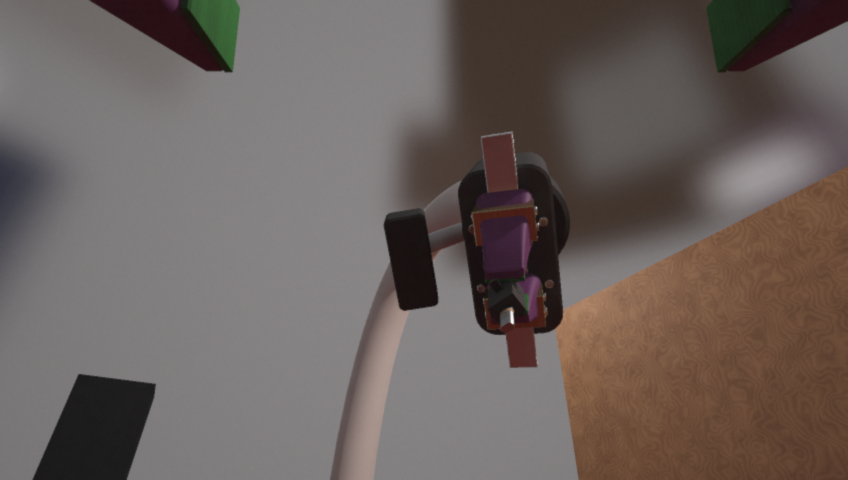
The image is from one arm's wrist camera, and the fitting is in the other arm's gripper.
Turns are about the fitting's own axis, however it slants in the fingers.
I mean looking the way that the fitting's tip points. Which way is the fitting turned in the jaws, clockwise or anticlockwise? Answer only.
clockwise
